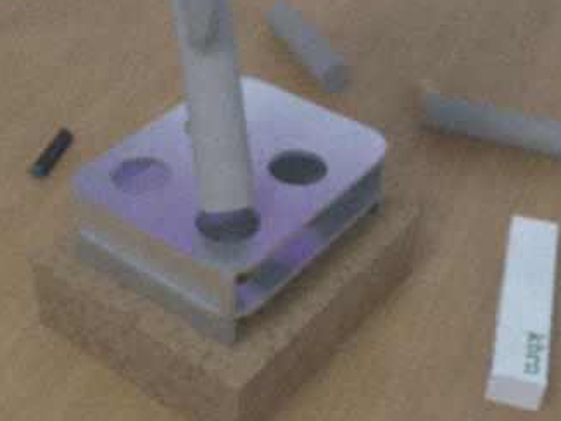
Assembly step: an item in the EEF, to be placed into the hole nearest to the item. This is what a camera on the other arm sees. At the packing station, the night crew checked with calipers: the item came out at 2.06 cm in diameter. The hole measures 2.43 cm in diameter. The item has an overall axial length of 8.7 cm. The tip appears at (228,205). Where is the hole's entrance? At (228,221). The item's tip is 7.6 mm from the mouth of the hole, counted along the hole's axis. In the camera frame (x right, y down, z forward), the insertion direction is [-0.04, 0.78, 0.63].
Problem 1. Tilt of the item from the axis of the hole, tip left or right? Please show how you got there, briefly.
Tip at (228,205)
50 mm back along its center line: (209,68)
If it were straight, that would be at (228,87)
The difference has a component of 19.5 px left
At about 2.93 px/mm, that's 19.5 / 2.93 = 6.7 mm
Its rear end leans asin(6.7 / 50) = 8° that way, so its tip points right
Final answer: right
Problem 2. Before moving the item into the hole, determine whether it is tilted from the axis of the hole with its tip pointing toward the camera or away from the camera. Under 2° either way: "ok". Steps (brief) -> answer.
If it were straight, the item would be seen about 51° from end-on
It's seen about 79° from end-on
Its rear end leans 79 - 51 = 28° away from the camera, so its tip points toward the camera
Final answer: toward
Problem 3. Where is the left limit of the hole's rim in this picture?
(195,221)
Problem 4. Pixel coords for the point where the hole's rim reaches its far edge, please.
(228,200)
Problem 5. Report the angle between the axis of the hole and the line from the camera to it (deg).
50°
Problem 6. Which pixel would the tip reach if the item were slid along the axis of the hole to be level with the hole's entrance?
(228,221)
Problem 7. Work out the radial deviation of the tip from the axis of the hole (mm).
0.0 mm
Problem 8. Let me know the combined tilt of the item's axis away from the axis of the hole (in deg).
29°
